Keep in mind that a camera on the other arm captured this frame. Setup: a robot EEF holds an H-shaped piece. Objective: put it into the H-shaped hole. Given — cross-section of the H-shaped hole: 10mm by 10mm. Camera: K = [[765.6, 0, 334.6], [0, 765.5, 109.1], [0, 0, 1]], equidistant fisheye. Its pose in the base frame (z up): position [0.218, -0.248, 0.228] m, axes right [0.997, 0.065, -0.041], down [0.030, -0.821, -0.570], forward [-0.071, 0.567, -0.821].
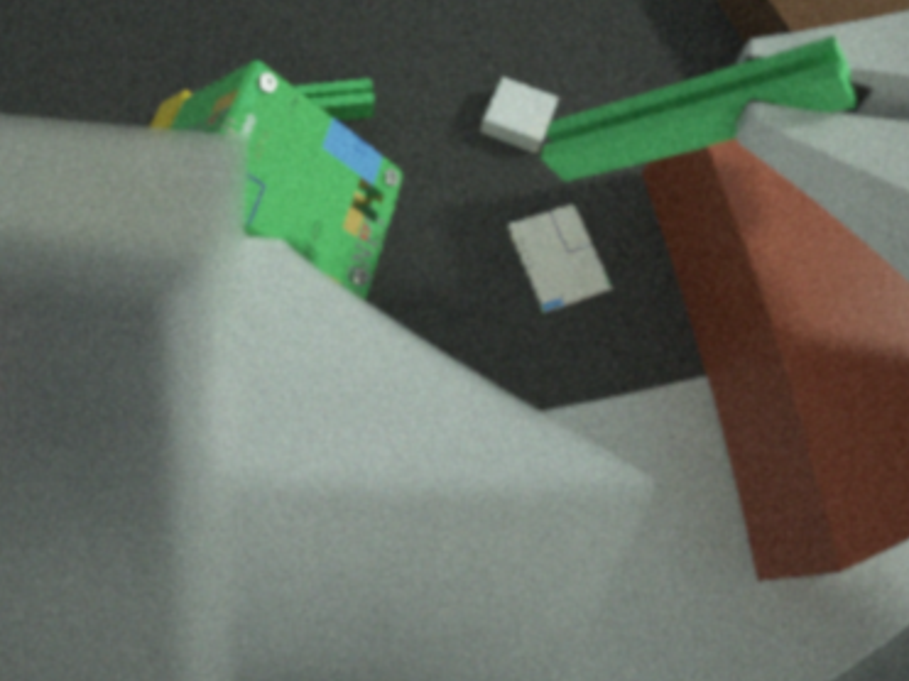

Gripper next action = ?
It's lined up and straight, so push it straight in.
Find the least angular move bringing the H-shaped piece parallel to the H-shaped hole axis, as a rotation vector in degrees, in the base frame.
[0, 0, 0]
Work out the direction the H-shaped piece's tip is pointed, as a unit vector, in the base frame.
[-0.69, 0.17, -0.71]
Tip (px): (556, 151)
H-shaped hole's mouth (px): (368, 200)
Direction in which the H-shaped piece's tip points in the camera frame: [-0.64, 0.25, 0.72]
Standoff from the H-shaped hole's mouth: 62.8 mm
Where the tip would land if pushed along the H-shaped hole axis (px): (368, 200)
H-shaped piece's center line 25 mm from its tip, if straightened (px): (653, 125)
